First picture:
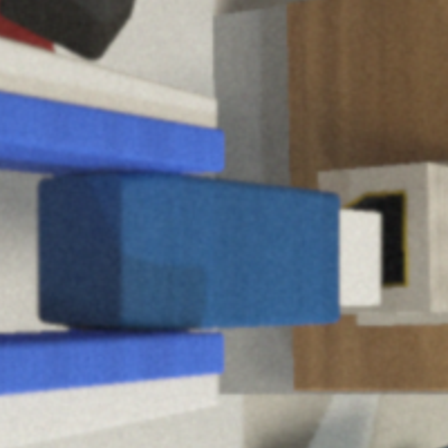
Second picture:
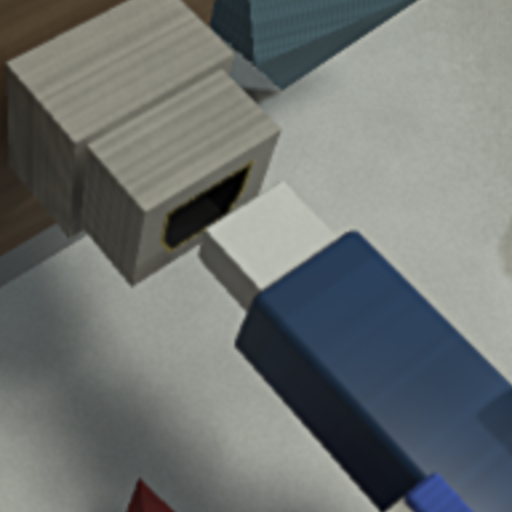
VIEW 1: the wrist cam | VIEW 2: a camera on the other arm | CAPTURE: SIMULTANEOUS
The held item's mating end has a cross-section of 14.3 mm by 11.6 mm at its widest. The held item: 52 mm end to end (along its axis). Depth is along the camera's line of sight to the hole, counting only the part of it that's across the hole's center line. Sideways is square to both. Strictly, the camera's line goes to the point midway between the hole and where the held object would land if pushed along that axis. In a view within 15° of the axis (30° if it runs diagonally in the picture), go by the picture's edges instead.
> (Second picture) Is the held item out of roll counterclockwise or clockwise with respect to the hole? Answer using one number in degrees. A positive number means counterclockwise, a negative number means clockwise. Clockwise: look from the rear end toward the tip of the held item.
-2
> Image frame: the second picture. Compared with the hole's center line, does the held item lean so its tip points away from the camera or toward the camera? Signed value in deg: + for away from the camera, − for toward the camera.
0
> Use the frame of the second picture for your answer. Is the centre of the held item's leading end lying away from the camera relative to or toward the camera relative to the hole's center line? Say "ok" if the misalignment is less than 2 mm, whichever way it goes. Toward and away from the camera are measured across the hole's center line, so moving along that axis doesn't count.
away
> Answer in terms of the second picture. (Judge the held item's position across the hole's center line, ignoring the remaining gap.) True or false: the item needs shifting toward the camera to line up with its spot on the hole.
True
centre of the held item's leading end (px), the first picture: (349, 259)
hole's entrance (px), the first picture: (373, 240)
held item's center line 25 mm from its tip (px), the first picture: (239, 255)
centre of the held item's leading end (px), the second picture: (235, 226)
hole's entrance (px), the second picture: (204, 211)
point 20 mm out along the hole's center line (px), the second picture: (299, 316)
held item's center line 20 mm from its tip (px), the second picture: (333, 330)
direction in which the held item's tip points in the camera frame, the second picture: [-0.60, -0.69, 0.41]
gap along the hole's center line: 3.7 mm
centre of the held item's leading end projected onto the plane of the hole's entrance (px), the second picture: (219, 207)
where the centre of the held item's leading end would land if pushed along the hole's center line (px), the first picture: (363, 260)
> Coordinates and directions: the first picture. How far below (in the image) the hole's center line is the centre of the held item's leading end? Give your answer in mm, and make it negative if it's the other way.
3.4
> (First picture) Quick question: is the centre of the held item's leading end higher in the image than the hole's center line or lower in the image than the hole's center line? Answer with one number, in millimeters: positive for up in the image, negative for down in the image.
-3.4
